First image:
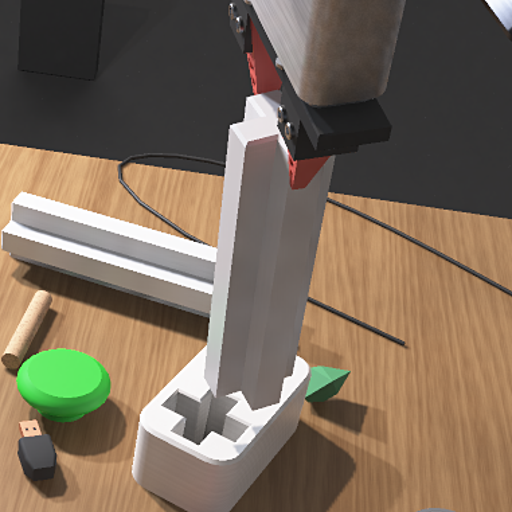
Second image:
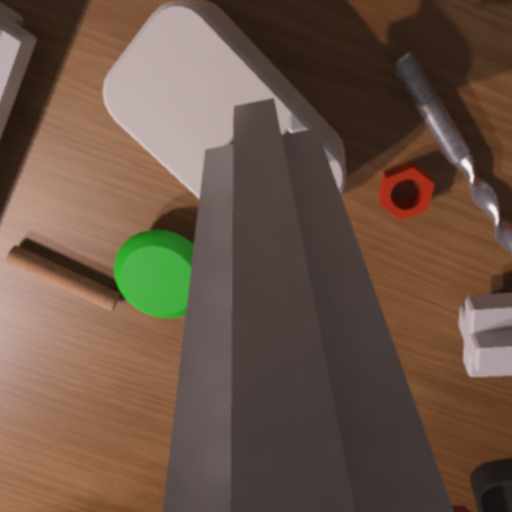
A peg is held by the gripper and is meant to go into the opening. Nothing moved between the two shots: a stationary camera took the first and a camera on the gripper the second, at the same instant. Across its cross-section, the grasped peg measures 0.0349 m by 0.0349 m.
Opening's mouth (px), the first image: (206, 415)
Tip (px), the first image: (247, 378)
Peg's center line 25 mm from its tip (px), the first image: (253, 338)
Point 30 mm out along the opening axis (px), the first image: (217, 362)
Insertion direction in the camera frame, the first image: [-0.06, 0.75, 0.66]
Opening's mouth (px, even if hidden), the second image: (265, 178)
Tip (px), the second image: (263, 155)
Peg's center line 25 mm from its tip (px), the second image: (267, 190)
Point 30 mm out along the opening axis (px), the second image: (255, 207)
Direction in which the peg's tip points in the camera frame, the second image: [-0.04, -0.59, 0.81]
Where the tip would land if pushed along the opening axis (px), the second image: (270, 139)
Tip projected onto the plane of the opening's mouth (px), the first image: (238, 415)
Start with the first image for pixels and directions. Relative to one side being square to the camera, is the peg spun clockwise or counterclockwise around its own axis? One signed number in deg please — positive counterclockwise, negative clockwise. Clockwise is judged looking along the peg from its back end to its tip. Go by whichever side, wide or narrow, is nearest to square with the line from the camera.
31
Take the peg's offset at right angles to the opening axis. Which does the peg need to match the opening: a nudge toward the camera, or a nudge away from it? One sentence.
It needs a nudge toward the camera.
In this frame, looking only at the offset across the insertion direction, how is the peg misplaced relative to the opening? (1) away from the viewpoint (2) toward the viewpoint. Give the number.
1
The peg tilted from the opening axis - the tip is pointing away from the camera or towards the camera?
Away
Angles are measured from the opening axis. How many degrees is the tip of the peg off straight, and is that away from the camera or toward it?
11°, away from the camera
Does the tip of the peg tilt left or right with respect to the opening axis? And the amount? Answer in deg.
3° right
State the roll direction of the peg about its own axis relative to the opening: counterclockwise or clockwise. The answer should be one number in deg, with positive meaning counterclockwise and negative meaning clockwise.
-36
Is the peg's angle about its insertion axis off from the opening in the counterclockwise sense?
No.
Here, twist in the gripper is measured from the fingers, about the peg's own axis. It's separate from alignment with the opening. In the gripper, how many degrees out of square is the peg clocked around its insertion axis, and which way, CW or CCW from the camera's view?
9° CCW
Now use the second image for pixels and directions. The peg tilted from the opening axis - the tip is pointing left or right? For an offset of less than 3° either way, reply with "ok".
Left
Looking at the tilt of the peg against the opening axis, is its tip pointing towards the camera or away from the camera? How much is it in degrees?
4° towards
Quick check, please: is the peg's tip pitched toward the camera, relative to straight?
Yes
